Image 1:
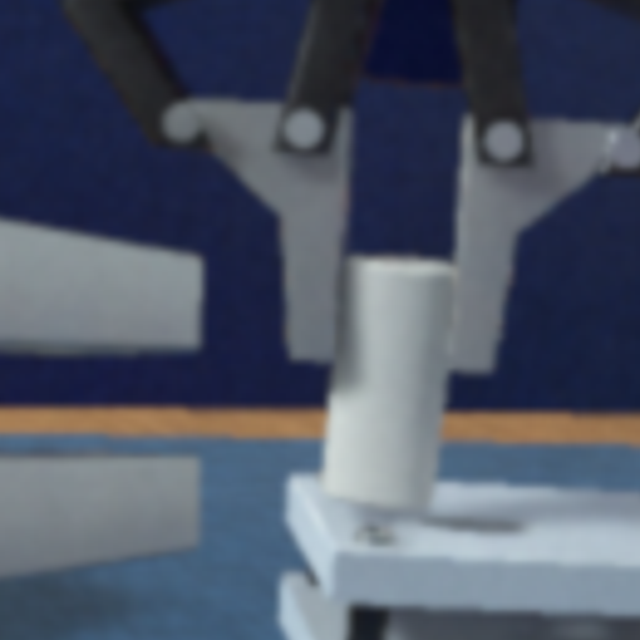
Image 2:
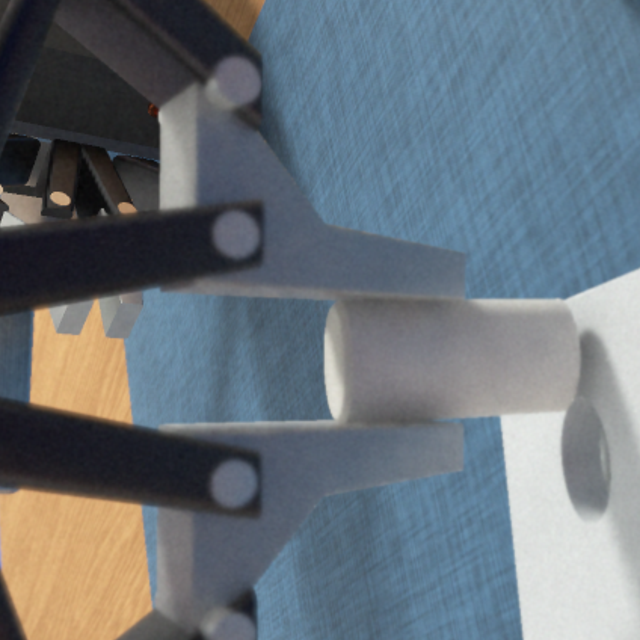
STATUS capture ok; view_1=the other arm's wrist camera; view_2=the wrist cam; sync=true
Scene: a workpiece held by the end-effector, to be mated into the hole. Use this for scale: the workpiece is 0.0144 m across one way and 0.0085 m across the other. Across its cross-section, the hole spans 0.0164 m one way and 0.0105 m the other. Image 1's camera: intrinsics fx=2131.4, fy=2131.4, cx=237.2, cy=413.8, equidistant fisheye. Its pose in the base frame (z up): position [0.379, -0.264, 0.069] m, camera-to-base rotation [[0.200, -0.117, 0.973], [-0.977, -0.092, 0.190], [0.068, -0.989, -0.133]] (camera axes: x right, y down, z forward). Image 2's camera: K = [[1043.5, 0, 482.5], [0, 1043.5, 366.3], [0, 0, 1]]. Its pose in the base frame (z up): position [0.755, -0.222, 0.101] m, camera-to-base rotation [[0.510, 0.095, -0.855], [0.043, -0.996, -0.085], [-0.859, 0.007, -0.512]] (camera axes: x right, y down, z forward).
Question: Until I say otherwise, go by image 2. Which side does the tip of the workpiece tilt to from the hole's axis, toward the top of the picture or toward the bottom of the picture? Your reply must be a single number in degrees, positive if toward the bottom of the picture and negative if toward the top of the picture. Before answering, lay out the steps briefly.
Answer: Tip at (565, 355)
30 mm back along its center line: (342, 362)
If it were straight, that would be at (348, 355)
The difference has a component of 5.9 px toward the bottom of the picture
At about 8.74 px/mm, that's 5.9 / 8.74 = 0.7 mm
Its back end leans asin(0.7 / 30) = 1° that way, so its tip points toward the top of the picture
=> -1
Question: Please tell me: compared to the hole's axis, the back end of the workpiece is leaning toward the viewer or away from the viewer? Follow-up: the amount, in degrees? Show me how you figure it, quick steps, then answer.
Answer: If it were straight, the workpiece would be seen about 55° from end-on
It's seen about 58° from end-on
Its back end leans 58 - 55 = 3° away from the viewer, so its tip points toward the viewer
=> Away, 3°
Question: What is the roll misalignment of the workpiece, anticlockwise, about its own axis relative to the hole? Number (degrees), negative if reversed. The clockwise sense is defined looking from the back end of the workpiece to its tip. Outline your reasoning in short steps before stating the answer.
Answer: Across its tip, its midline runs from (564, 306) to (566, 404)
Matched to the hole, that would run from (559, 307) to (571, 404)
So it's rolled about 11° clockwise
=> -11
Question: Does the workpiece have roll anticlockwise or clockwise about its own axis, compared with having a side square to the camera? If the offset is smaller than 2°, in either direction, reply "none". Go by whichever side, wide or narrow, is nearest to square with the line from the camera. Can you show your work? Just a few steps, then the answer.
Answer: Across its tip, its midline runs from (564, 306) to (566, 404)
Square to the camera, that would run from (564, 306) to (567, 404)
So it's rolled about 1° clockwise
=> none
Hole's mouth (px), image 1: (480, 525)
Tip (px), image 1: (377, 501)
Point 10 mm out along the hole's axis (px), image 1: (487, 448)
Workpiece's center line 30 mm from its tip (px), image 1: (400, 269)
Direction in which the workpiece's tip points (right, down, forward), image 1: [-0.09, 0.98, 0.20]
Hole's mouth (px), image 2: (585, 460)
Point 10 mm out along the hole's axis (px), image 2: (519, 464)
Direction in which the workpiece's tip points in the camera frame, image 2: [0.89, -0.03, 0.45]
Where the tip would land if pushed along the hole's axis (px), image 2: (579, 355)
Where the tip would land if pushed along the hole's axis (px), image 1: (375, 518)
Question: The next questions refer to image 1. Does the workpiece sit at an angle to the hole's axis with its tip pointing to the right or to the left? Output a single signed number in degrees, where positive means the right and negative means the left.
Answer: -1
